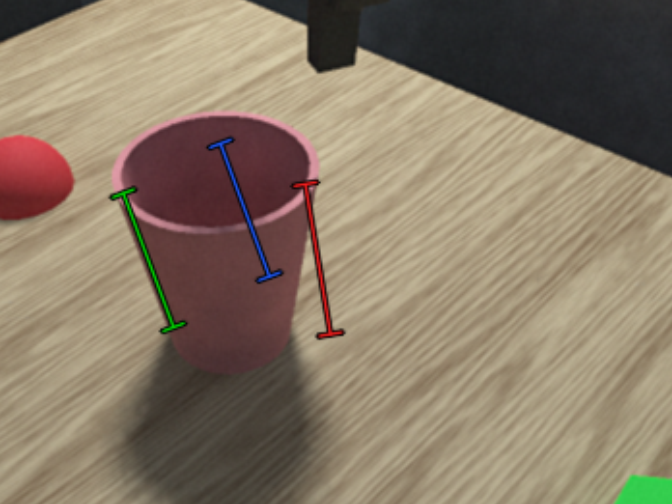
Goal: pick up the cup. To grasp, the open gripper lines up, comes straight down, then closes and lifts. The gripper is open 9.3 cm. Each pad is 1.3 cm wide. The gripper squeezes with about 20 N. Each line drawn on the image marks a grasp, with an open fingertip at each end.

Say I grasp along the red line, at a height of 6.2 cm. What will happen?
A finger catches its edge, and pushes it aside.
